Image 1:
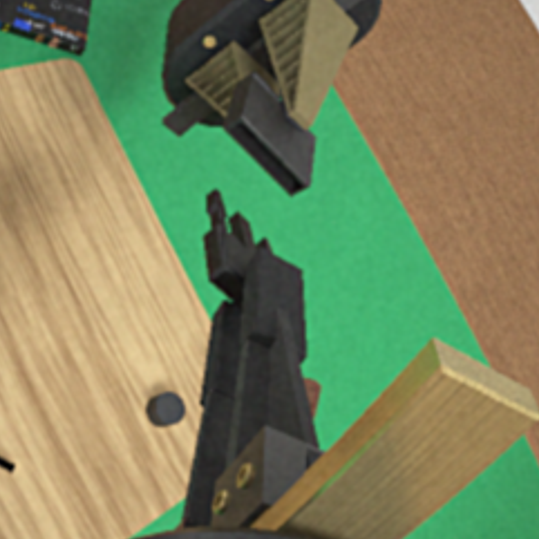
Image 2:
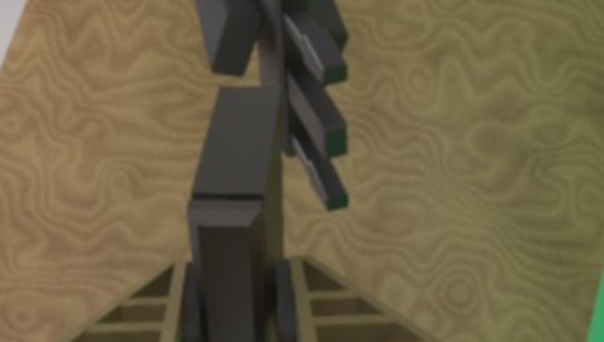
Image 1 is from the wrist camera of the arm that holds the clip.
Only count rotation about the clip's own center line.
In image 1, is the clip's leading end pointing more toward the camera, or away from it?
Away
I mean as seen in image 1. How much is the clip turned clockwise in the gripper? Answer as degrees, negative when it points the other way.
+21
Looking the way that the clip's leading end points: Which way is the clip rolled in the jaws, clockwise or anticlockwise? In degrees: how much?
Clockwise, 21 degrees
